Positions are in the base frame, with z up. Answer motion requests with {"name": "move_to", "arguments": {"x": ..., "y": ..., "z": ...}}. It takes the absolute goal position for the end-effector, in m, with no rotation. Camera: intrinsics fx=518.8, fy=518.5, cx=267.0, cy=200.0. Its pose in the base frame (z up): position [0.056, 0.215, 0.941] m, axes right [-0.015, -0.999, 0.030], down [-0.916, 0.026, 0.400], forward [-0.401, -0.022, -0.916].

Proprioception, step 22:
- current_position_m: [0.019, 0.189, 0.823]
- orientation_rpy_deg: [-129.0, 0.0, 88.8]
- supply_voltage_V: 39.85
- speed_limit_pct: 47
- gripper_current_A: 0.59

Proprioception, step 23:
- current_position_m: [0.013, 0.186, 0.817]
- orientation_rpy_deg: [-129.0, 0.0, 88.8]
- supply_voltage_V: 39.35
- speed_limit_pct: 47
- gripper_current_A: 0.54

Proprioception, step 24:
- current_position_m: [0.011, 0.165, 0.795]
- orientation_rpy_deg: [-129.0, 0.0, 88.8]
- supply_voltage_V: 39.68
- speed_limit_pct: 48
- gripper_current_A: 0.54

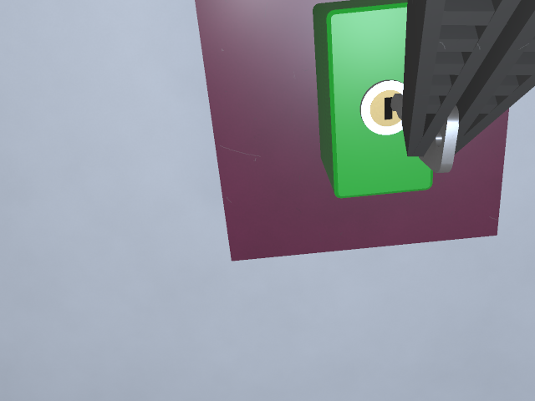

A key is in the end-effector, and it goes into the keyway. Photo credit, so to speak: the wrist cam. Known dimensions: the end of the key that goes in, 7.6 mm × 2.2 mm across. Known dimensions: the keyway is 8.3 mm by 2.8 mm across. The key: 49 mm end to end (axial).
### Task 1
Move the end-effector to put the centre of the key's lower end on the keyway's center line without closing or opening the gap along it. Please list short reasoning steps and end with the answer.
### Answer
Now at [0.011, 0.165, 0.795]
Move by [-0.004, 0.000, 0.000]
x: 0.011 - 0.004 = 0.007
y: 0.165 + 0.000 = 0.165
z: 0.795 + 0.000 = 0.795
Answer: {"name": "move_to", "arguments": {"x": 0.007, "y": 0.165, "z": 0.795}}
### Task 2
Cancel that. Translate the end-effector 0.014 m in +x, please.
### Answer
{"name": "move_to", "arguments": {"x": 0.025, "y": 0.165, "z": 0.795}}
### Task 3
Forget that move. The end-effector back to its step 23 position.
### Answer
{"name": "move_to", "arguments": {"x": 0.013, "y": 0.186, "z": 0.817}}
